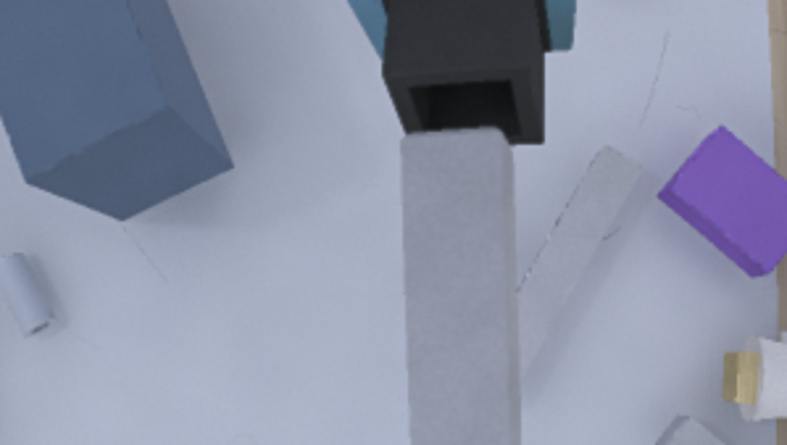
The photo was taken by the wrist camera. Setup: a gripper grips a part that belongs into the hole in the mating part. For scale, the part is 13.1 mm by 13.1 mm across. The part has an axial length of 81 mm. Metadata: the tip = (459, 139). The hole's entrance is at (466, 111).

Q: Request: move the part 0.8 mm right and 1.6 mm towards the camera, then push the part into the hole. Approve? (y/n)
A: No. Swing the part's back end 4° left and 20° towards the camera, pivoting on its tip. Then make that move, and push it straight in.
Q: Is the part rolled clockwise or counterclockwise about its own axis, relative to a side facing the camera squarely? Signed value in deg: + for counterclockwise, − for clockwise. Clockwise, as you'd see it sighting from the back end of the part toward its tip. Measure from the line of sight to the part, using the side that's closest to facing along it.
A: +10
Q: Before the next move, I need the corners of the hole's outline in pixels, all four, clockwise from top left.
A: (407, 86), (510, 79), (522, 135), (427, 141)
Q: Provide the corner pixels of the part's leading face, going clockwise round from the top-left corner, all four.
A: (408, 133), (495, 127), (506, 146), (426, 151)
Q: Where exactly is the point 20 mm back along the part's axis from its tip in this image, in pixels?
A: (463, 282)
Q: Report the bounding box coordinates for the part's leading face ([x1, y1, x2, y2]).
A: [408, 127, 506, 151]
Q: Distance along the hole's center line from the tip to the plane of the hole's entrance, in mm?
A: 3.8 mm
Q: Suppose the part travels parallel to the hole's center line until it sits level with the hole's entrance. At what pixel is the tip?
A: (460, 117)
